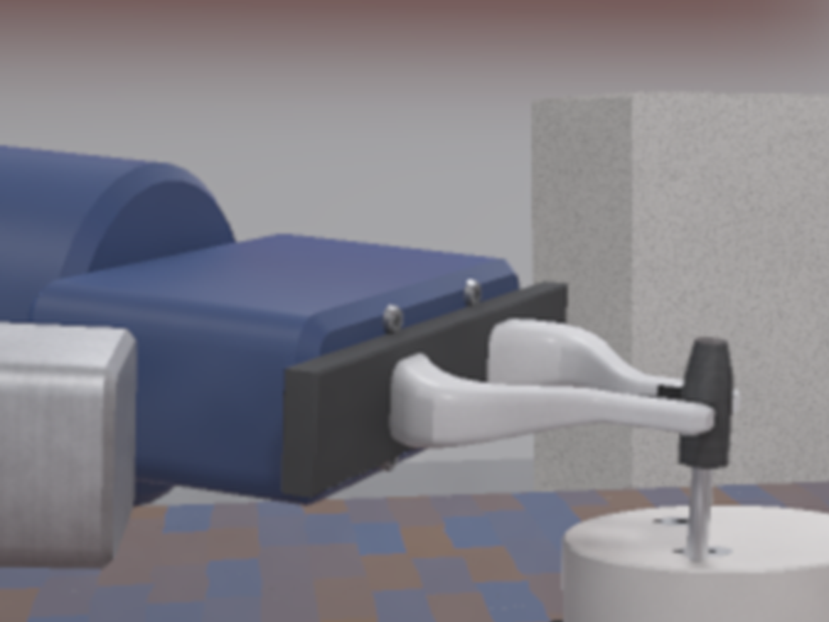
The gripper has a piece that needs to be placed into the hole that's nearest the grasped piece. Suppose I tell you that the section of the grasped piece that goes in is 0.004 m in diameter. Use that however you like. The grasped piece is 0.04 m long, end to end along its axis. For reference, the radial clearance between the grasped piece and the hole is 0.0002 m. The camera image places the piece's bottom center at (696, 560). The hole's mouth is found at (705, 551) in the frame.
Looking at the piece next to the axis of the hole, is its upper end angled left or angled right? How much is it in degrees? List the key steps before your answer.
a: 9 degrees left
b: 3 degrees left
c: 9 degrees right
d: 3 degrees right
Bottom at (696, 560)
30 mm back along its center line: (707, 396)
If it were straight, that would be at (697, 394)
The difference has a component of 10.2 px right
At about 5.67 px/mm, that's 10.2 / 5.67 = 1.8 mm
Its upper end leans asin(1.8 / 30) = 3° that way, so its bottom points left
Answer: d

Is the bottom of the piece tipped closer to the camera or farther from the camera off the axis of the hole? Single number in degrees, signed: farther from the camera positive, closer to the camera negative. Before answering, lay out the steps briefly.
If it were straight, the piece would be seen about 78° from end-on
It's seen about 73° from end-on
Its upper end leans 78 - 73 = 5° closer to the camera, so its bottom points farther from the camera
Answer: +5

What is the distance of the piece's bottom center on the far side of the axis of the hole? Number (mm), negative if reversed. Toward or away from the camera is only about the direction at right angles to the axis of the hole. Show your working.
Bottom at (696, 560), hole at (705, 551)
Gap along the axis ≈ 0.3 mm
Pushed straight in, it lands at (696, 561)
Its miss has a component of 10.1 px closer to the camera
Scale that way ≈ 1.17 px/mm
Offset = 10.1 / 1.17 = 8.6 mm
Answer: -8.6

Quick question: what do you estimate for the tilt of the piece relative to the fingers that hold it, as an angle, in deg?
90
